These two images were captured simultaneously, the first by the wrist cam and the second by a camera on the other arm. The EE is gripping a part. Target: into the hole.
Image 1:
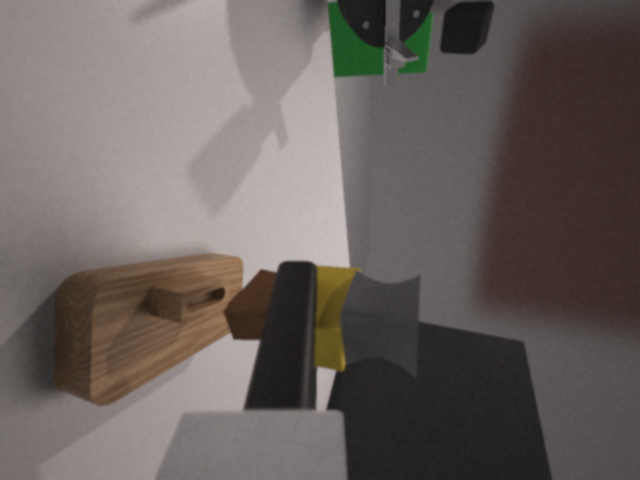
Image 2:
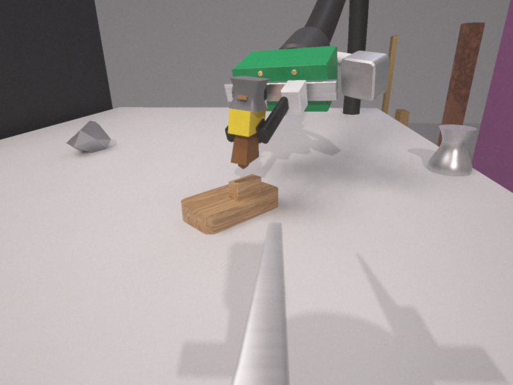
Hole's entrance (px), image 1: (207, 299)
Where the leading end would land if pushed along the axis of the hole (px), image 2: (245, 180)
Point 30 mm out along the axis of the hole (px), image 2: (244, 145)

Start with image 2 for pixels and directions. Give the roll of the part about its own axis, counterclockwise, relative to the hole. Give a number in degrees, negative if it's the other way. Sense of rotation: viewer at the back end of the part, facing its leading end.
+24

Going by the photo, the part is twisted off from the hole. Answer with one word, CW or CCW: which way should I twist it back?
CW
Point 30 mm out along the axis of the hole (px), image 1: (273, 313)
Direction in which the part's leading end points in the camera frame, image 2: [-0.07, 0.91, 0.41]
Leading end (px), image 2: (244, 167)
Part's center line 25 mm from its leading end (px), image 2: (246, 138)

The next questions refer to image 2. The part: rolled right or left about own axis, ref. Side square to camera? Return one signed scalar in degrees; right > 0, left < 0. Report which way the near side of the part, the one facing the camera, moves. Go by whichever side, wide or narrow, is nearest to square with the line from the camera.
-23
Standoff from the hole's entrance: 11.4 mm
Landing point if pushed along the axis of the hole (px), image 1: (210, 295)
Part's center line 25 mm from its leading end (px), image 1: (289, 306)

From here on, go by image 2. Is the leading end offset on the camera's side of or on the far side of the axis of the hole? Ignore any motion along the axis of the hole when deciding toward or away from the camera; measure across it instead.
Camera's side

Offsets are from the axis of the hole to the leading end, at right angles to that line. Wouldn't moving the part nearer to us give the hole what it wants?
No
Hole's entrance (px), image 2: (245, 179)

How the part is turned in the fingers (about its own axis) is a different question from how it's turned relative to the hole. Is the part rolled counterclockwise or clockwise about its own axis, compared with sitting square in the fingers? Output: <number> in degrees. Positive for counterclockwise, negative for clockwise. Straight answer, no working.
0
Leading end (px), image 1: (233, 299)

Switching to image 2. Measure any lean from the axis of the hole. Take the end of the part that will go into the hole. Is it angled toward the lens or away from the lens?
Away from the lens

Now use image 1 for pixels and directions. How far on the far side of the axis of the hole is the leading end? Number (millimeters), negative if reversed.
+0.8
